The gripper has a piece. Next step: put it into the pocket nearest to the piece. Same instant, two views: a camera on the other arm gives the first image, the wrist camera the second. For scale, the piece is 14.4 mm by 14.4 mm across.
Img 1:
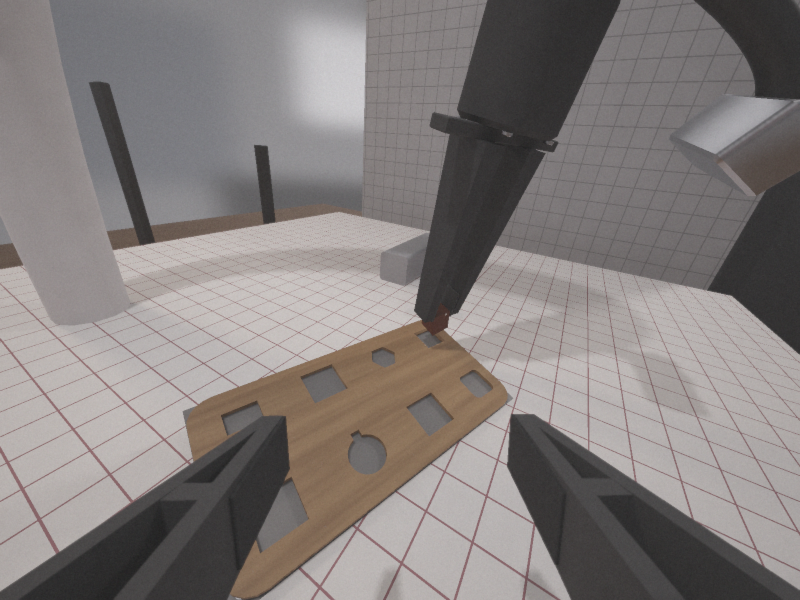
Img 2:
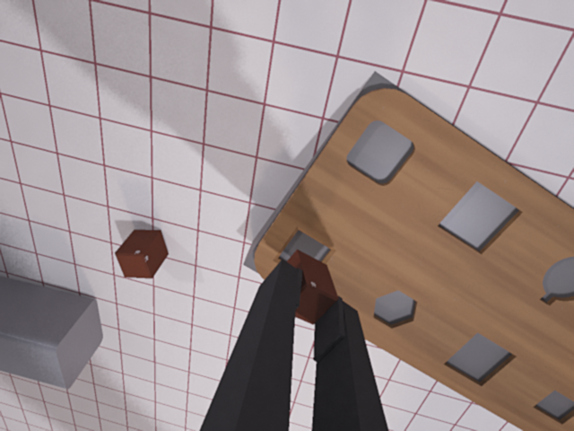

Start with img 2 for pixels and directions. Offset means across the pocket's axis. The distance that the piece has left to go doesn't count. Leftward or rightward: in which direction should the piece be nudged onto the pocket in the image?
Rightward

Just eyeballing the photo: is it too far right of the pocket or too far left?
It's too far left.

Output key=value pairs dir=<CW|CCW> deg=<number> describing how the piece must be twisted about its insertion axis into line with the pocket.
dir=CCW deg=4

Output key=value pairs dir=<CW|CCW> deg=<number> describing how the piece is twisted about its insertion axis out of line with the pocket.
dir=CW deg=4

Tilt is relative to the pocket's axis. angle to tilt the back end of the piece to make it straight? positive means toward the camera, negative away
+8°

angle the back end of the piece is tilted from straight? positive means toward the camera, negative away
-8°

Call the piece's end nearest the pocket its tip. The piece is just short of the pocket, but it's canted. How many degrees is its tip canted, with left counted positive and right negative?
+14°

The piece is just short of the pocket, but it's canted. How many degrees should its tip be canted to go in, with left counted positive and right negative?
-14°
